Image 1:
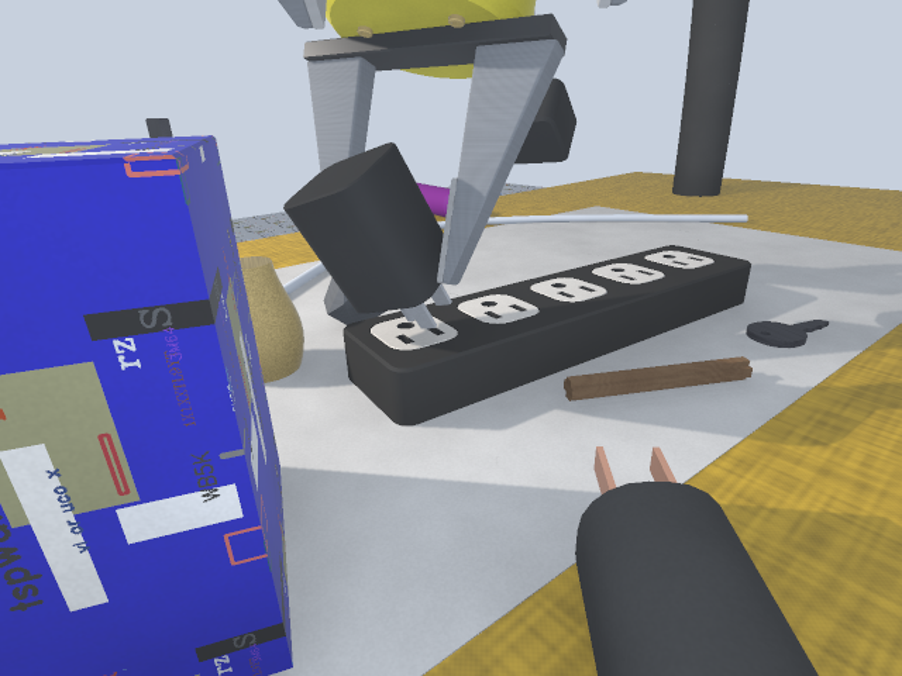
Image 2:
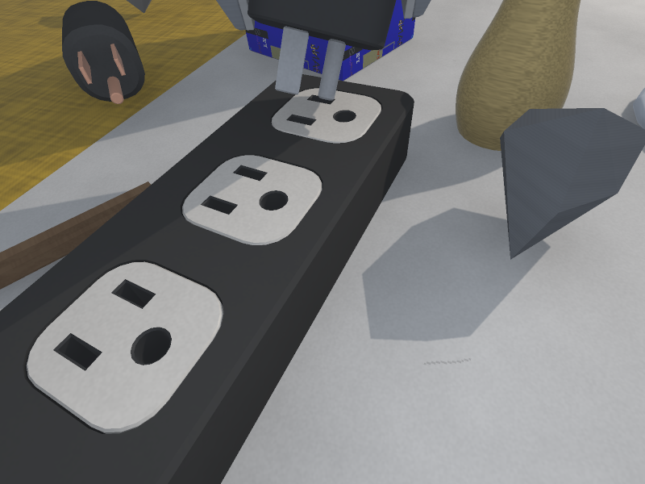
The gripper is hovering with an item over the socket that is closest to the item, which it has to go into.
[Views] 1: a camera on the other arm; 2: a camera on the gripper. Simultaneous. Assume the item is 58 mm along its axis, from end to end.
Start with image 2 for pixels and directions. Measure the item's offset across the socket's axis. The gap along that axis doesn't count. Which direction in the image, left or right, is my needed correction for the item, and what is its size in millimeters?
Right, 5.7 mm

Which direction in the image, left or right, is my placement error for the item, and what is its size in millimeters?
Left, 5.7 mm

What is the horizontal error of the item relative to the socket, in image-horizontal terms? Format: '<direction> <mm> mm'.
left 5.7 mm

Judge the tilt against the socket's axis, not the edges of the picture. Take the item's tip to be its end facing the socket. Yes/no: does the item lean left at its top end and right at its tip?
no

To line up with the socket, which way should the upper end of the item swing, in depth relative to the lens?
Toward the lens

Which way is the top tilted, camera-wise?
Away from the camera.

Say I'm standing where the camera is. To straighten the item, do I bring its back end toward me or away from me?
Toward
